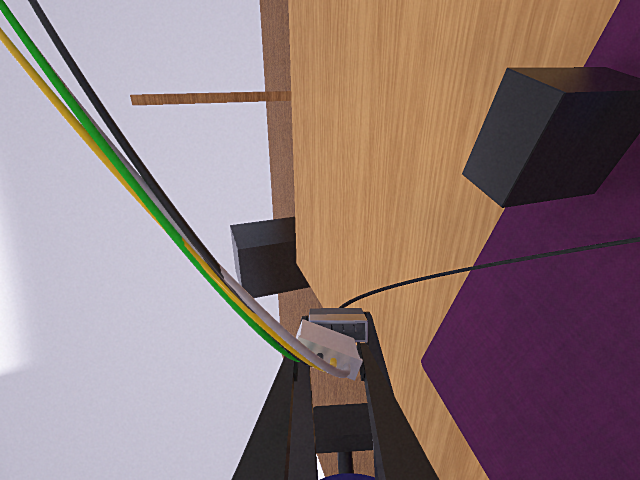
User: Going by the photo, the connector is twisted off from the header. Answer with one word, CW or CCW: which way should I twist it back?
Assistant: CCW

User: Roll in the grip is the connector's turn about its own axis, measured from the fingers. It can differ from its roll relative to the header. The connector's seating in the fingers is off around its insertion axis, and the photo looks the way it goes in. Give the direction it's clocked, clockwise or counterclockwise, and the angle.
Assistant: clockwise, 21.7°

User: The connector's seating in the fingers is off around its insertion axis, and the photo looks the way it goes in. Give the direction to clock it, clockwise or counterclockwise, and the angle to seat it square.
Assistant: counterclockwise, 21.7°

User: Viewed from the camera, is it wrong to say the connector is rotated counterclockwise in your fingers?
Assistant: Yes

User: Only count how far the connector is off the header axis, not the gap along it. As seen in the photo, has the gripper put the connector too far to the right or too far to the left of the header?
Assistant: It has put it too far to the left.

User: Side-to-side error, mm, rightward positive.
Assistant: -6.7 mm
